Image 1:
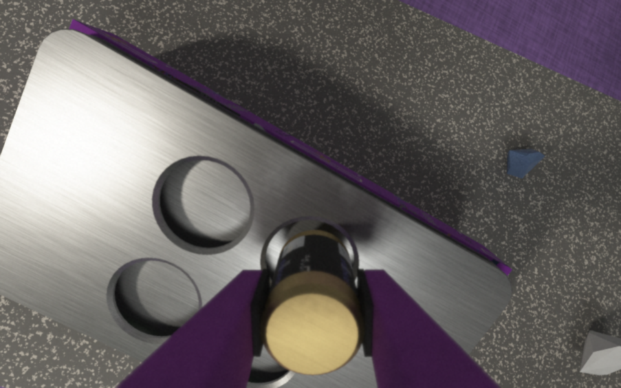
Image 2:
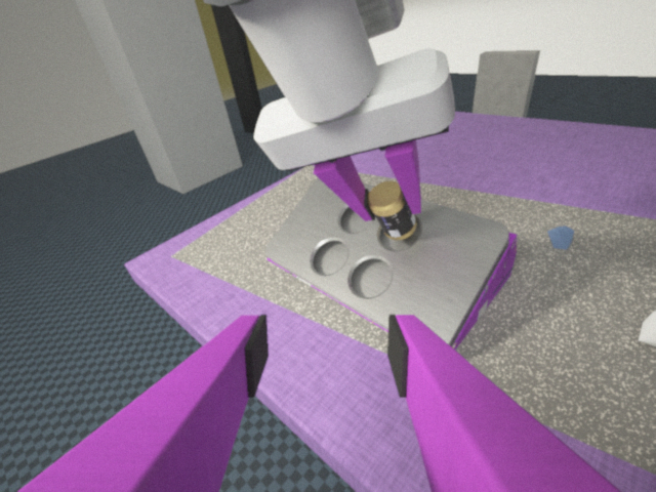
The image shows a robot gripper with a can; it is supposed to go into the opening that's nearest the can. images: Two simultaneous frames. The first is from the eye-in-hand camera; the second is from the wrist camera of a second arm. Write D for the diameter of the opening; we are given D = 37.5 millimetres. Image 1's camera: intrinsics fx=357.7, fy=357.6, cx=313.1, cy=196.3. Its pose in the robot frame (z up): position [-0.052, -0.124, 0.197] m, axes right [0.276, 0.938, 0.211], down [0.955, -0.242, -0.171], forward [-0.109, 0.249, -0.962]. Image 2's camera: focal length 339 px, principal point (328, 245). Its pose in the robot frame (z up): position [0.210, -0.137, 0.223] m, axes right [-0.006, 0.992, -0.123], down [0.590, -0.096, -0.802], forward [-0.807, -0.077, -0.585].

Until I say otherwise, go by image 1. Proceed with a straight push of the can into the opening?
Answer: Yes. It's lined up and straight, so slide it straight in.

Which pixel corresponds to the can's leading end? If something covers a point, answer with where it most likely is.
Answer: (314, 262)

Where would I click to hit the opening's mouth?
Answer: (309, 263)

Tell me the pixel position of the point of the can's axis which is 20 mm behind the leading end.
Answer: (313, 286)

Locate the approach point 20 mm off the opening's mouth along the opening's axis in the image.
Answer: (308, 286)

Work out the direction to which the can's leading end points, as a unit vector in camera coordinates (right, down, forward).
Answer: [0.02, -0.24, 0.97]

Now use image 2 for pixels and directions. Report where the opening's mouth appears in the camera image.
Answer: (399, 231)

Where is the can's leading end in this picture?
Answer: (400, 227)

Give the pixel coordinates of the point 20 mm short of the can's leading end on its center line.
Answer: (394, 214)

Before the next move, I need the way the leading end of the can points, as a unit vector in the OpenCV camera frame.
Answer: [0.42, 0.49, 0.76]

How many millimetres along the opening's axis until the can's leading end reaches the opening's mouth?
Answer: 3.3 mm

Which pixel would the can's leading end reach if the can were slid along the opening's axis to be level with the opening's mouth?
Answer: (401, 229)

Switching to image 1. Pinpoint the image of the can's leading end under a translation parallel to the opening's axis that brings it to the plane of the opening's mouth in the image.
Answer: (314, 259)
